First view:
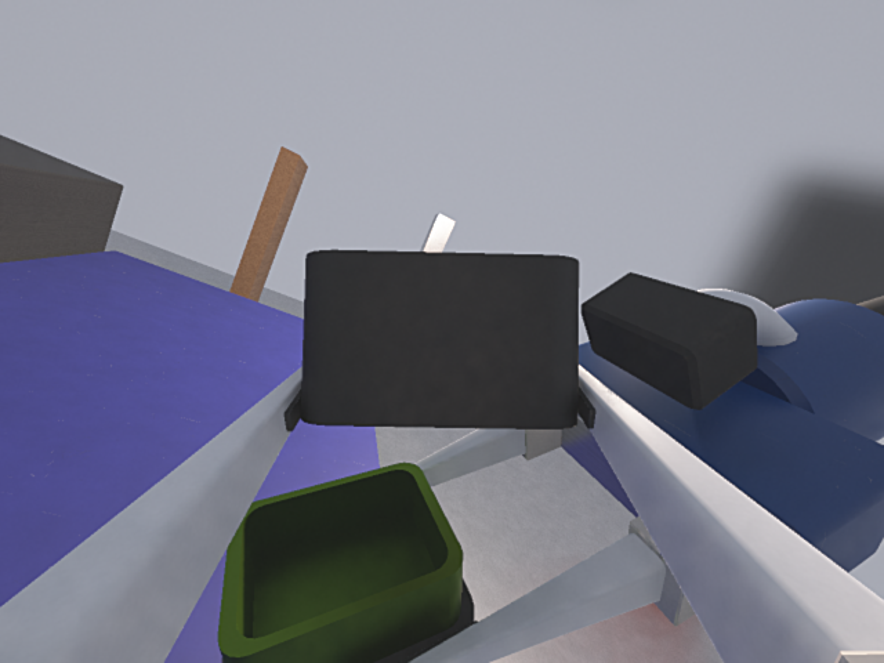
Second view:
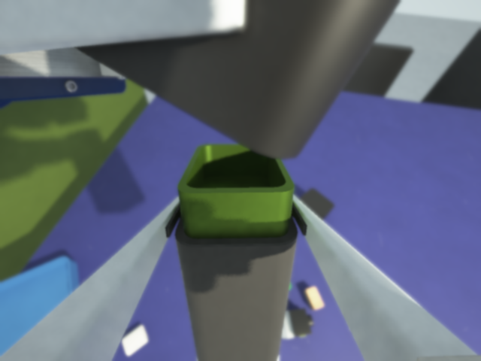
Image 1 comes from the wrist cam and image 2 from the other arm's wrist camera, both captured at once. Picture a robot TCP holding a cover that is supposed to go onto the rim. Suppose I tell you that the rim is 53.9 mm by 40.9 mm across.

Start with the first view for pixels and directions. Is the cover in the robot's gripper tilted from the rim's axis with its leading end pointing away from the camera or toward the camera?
Toward
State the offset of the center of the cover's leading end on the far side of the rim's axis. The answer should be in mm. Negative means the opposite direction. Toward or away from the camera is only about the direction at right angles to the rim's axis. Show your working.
The first view: leading end at [439, 409], rim at [342, 535]
The second view: leading end at [233, 84], rim at [235, 161]
Let g be the gap along the axis, d the offset away from the first view's camera, and s the offset to the right in the first view
s ≈ 25.7 mm
In the first view it looks 22.0 mm out along the axis: 0.66 g + 0.74 d - 0.13 s = 22.0
In the second view it looks 19.8 mm out along the axis: 0.93 g - 0.09 d - 0.36 s = 19.8
Solving: g = 31.8 mm, d = 5.9 mm
Final answer: 5.9
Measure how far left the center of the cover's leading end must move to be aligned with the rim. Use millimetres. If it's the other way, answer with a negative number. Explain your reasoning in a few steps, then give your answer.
Leading end at [439, 409], rim at [342, 535]
Gap along the axis ≈ 31.9 mm
Pushed straight on, it lands at [438, 506]
Its miss has a component of 97.4 px right
Scale that way ≈ 3.78 px/mm
Offset = 97.4 / 3.78 = 25.8 mm
Final answer: 25.8
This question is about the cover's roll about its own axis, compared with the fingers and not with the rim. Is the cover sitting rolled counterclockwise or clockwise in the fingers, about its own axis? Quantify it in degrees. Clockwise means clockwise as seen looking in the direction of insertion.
Counterclockwise, 1°
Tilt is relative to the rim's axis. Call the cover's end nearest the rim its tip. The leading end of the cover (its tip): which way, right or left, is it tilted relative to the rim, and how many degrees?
Left, 4°
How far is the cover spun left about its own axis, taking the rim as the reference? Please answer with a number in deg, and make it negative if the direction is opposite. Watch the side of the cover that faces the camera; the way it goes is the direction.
22
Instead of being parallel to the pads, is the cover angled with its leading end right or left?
Left
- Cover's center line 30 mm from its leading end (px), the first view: [441, 289]
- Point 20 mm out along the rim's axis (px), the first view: [335, 473]
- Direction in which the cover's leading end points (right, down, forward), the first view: [-0.02, 1.00, -0.04]
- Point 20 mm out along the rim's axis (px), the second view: [235, 114]
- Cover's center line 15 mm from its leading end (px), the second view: [257, 17]
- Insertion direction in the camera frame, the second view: [0.00, 0.89, 0.45]
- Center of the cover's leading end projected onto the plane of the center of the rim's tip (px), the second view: [234, 191]
